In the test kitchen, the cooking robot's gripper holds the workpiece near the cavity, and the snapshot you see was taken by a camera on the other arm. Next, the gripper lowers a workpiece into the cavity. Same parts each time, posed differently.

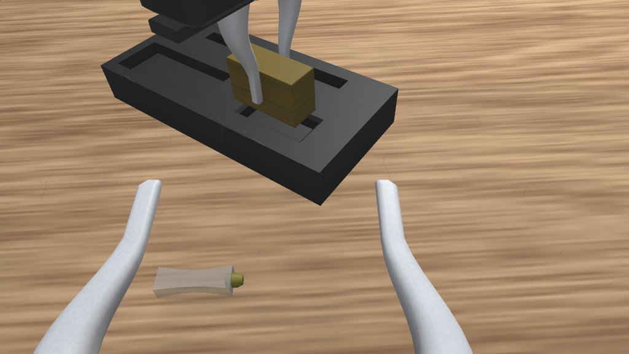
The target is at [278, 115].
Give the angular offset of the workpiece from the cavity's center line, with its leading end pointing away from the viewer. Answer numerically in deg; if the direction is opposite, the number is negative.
0

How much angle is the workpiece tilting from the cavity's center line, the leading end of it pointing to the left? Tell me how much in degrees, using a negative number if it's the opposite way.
0

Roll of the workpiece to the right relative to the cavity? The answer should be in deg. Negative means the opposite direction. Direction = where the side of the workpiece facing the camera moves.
-2

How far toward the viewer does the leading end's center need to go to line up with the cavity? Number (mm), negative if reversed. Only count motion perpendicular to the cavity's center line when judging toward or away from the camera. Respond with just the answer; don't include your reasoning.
-3

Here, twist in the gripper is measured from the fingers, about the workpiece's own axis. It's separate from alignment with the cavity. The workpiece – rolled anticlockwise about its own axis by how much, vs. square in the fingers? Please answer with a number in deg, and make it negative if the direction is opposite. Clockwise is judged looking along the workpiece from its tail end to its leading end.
0
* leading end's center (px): [274, 104]

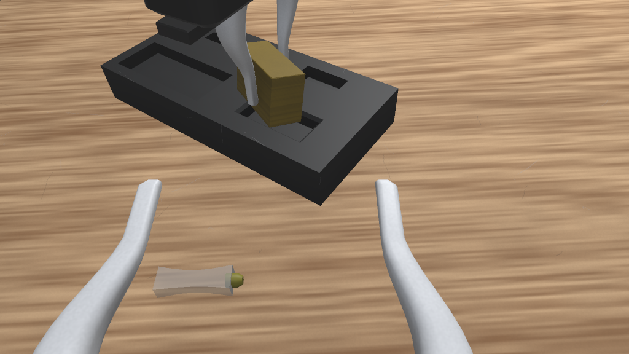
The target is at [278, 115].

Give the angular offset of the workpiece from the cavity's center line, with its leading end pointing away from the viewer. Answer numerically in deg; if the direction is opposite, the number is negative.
-8

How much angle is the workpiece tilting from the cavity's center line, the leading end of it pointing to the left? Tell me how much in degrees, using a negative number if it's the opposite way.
9

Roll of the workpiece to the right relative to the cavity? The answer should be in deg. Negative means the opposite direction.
-26

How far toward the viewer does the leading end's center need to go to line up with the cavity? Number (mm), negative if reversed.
-5

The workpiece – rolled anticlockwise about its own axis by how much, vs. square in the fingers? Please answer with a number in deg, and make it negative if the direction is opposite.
-31
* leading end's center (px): [267, 105]

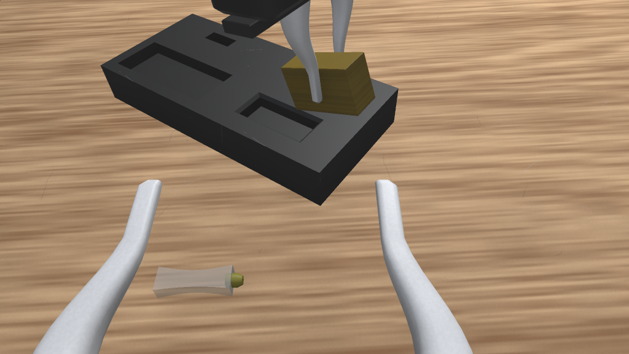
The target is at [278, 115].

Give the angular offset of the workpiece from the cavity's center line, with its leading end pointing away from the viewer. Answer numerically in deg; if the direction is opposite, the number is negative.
-11

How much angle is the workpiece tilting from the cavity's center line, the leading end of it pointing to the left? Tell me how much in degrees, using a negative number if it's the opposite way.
-15

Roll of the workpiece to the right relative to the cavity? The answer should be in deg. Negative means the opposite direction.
0

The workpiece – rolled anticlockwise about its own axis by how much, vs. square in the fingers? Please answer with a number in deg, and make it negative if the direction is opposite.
0
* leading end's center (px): [334, 104]

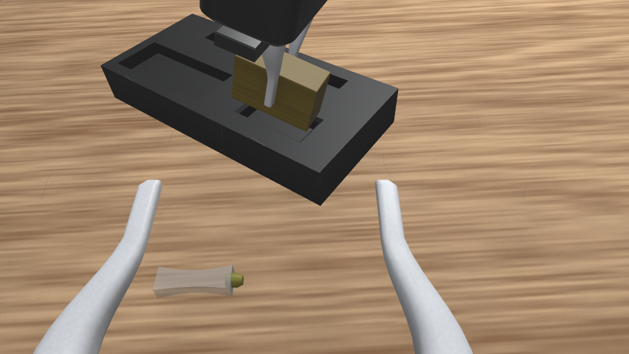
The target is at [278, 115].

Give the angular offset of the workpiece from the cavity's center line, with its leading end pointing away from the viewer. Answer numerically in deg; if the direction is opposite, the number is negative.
6

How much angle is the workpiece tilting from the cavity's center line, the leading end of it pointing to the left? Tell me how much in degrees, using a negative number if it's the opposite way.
12

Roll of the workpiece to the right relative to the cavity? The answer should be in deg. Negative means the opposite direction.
12

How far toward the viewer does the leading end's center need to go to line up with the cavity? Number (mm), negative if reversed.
-12

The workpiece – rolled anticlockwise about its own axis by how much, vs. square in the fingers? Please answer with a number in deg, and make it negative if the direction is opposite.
-1
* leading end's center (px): [276, 105]

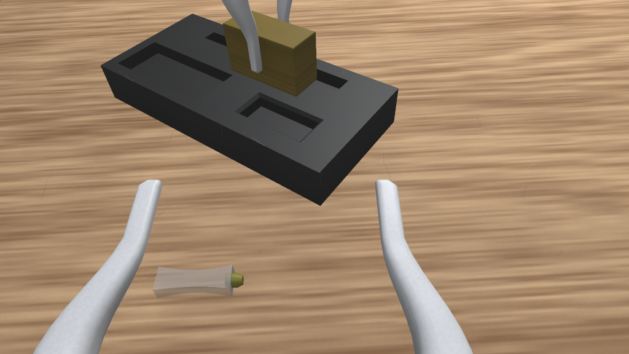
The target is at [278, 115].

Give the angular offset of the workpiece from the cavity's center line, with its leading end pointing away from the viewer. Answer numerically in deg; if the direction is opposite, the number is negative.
0

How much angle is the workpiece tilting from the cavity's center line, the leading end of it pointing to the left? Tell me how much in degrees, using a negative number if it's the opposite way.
0

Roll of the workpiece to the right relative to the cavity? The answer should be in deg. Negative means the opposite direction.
0

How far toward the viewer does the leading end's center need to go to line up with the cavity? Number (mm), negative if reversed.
0

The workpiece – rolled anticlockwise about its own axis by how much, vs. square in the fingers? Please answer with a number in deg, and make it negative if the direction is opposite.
0
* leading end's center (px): [273, 75]
